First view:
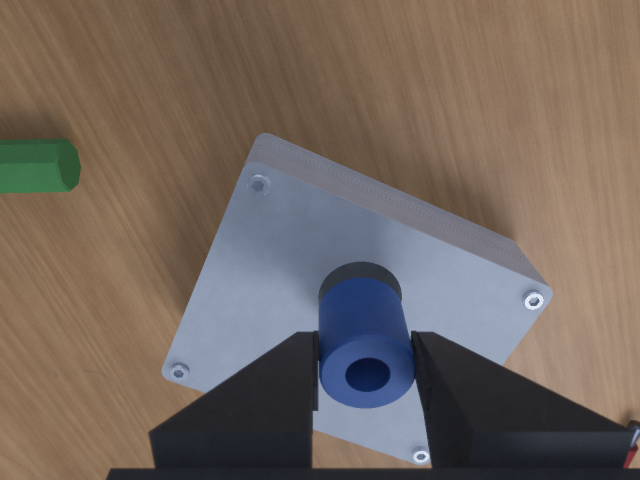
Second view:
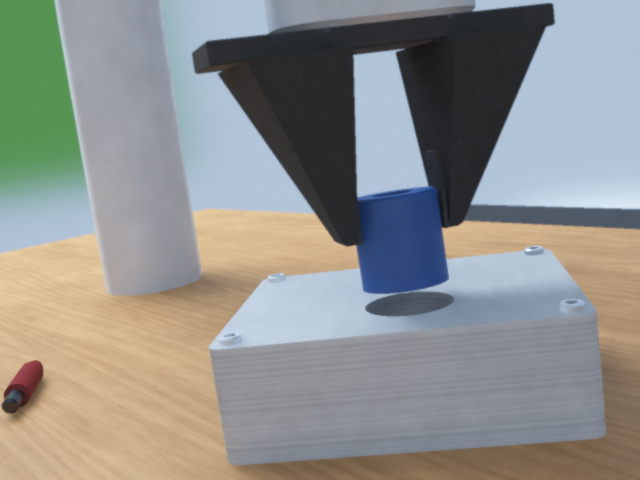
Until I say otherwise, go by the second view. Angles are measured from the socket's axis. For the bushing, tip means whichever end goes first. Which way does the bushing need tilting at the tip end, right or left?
Left
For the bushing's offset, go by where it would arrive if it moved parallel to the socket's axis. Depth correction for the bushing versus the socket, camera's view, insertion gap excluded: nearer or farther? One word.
nearer
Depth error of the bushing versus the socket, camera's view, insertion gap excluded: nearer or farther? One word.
farther
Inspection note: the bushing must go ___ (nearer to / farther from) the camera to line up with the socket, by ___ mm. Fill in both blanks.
Nearer to, 2 mm
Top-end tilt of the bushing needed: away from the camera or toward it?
The top end needs tilting 3° toward the camera.
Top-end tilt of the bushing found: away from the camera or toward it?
The top end is tilted 3° away from the camera.
